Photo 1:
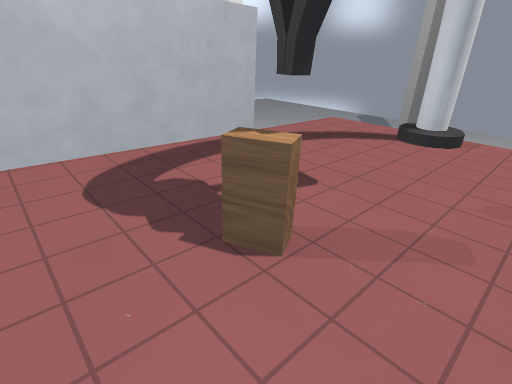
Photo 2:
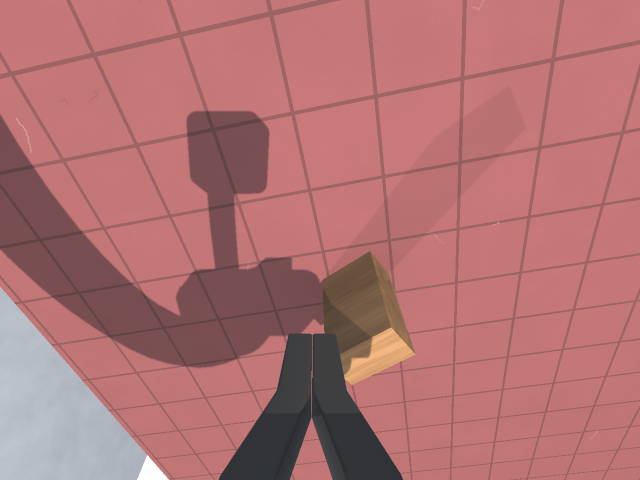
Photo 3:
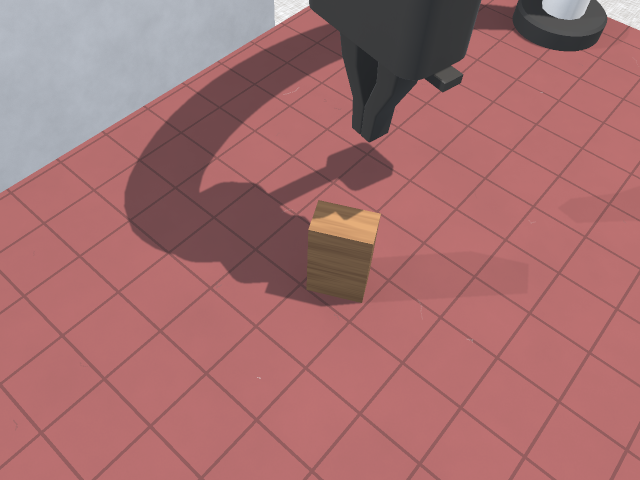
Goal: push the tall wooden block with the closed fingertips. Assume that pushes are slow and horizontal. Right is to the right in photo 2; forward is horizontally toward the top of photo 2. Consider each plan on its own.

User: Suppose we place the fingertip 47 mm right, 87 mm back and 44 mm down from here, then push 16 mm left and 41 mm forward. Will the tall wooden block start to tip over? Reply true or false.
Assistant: true

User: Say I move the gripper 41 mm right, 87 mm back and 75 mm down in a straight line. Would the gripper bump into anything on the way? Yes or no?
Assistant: Yes

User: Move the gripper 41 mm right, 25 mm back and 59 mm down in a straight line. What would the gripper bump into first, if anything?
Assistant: The tall wooden block

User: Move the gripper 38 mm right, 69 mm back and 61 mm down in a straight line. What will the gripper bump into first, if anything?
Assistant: The tall wooden block
